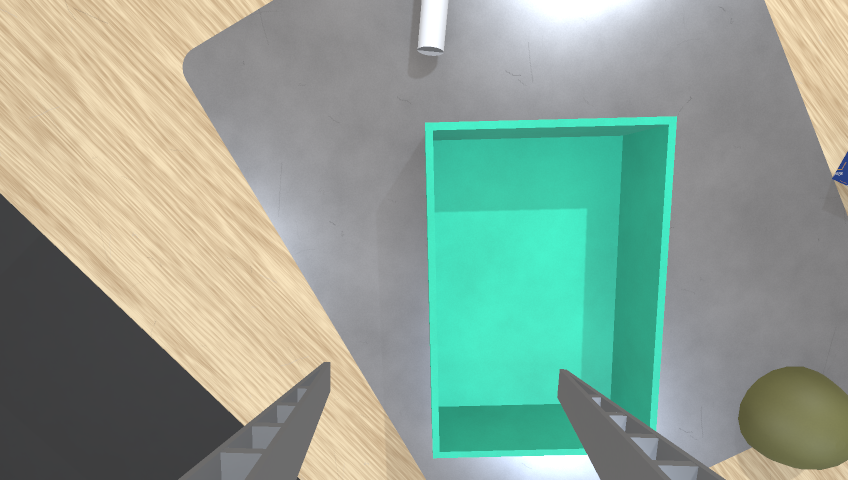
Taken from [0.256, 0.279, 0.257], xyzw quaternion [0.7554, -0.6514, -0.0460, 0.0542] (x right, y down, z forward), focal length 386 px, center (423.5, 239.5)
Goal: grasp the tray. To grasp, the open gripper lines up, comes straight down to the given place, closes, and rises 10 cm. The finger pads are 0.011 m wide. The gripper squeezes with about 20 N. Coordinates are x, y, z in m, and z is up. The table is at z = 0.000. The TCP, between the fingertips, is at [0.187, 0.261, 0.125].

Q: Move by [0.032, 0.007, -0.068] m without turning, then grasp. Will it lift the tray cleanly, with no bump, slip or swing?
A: No

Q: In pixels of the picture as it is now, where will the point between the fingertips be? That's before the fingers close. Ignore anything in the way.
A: [434, 257]

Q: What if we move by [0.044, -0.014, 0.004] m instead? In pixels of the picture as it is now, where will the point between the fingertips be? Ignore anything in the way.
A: [504, 271]

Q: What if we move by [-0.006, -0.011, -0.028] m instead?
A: [464, 364]
